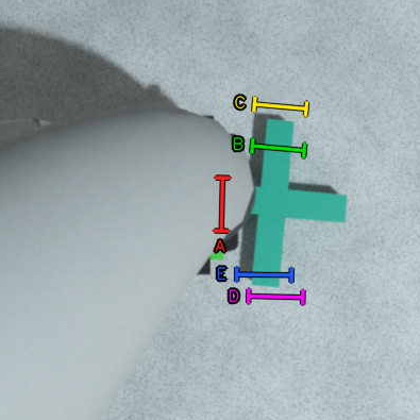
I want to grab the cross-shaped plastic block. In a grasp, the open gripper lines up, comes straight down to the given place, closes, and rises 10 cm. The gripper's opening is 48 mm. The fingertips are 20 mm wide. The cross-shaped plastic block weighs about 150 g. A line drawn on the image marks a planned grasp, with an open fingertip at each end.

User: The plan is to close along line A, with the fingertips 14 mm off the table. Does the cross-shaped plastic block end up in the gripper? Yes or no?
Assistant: Yes
